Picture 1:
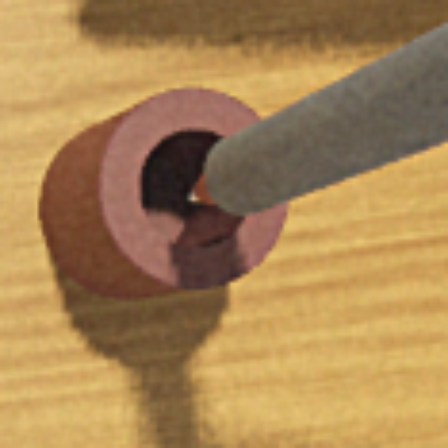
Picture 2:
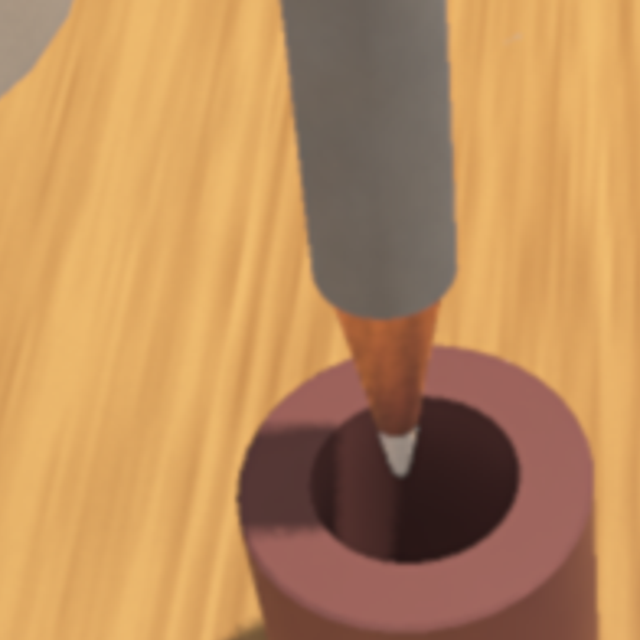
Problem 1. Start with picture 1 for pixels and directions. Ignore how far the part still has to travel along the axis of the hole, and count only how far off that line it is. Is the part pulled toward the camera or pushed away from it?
pulled

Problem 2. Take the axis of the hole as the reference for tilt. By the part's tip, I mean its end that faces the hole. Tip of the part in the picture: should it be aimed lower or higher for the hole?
higher

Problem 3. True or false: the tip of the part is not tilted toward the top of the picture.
True

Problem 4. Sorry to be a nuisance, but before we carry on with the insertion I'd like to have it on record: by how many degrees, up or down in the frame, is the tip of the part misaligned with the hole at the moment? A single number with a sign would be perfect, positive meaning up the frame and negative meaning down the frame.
-2.3°

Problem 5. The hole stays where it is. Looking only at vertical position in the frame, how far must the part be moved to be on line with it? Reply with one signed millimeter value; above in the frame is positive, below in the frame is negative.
+1.1 mm

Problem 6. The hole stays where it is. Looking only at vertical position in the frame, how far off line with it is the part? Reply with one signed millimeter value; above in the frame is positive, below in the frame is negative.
-1.1 mm

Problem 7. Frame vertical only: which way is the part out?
Toward the bottom
